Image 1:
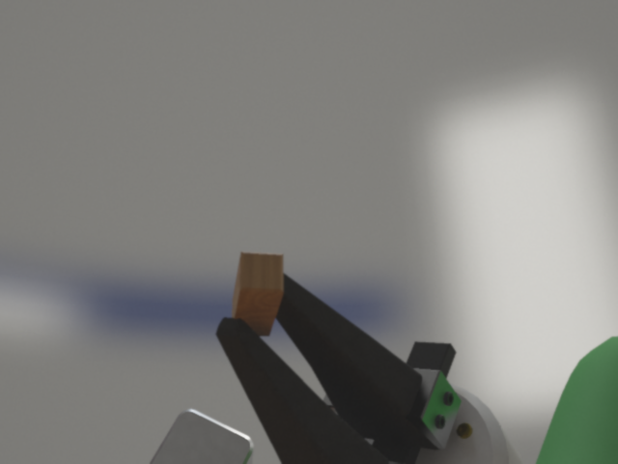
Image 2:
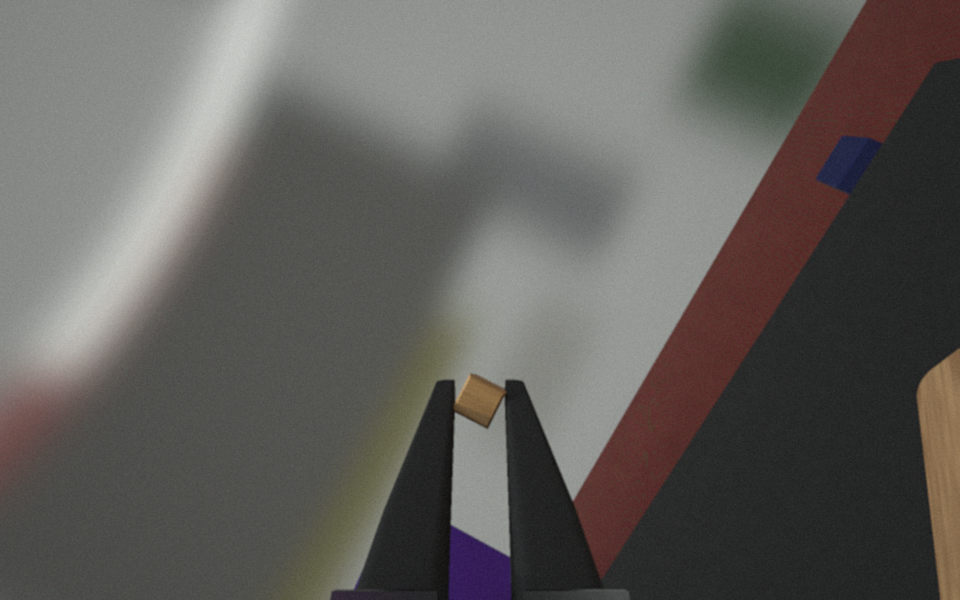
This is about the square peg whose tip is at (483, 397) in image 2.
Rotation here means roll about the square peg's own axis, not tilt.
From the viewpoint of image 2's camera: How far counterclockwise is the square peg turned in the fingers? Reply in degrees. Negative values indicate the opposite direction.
-27

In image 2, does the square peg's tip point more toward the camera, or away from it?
Away

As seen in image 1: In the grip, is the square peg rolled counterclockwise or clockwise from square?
Counterclockwise

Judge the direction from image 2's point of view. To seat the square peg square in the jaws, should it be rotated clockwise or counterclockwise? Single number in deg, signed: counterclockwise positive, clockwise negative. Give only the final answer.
27

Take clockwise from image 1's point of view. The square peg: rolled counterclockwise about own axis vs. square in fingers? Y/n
Yes
